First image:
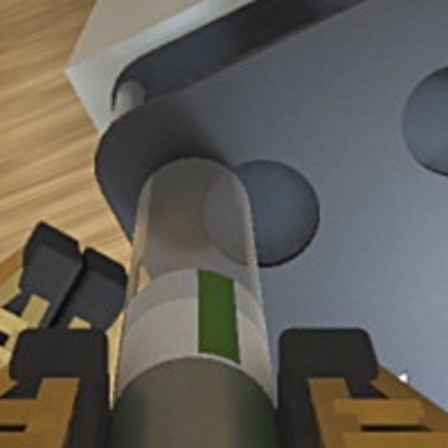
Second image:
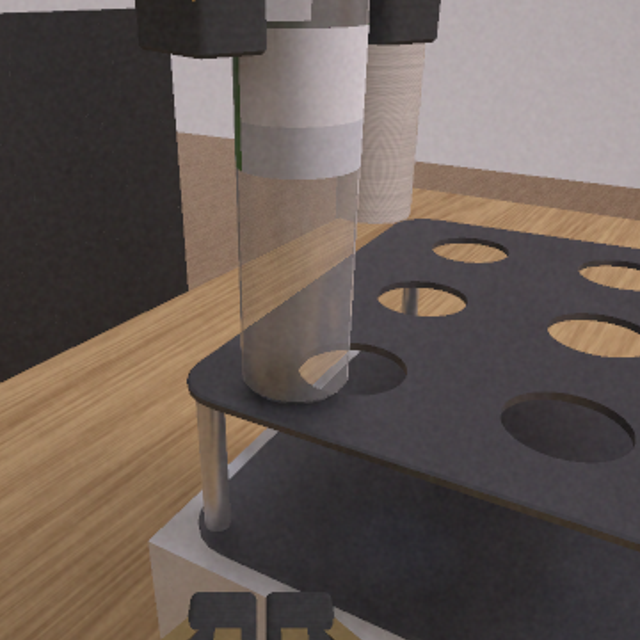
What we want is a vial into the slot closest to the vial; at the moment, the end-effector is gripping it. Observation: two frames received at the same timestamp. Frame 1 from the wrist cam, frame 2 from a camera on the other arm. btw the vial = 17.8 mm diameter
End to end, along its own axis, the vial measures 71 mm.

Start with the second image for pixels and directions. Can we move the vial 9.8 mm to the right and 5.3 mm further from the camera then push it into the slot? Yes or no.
Yes. It's already straight, so go ahead.
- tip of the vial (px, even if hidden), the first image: (193, 207)
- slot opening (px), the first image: (261, 214)
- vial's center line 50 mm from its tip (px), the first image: (193, 410)
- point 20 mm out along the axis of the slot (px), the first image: (272, 276)
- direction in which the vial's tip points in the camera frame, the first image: [0.00, -0.22, 0.98]
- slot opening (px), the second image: (352, 367)
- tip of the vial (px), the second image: (294, 377)
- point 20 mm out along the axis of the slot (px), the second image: (358, 258)
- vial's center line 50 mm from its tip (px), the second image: (299, 53)
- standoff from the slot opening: 0.6 mm
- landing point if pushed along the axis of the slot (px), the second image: (294, 381)
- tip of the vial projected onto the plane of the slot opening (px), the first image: (193, 205)
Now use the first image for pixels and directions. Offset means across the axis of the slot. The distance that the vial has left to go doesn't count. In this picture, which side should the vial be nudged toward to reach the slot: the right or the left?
It should be nudged toward the right.
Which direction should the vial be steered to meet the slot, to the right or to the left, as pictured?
It should be steered to the right.
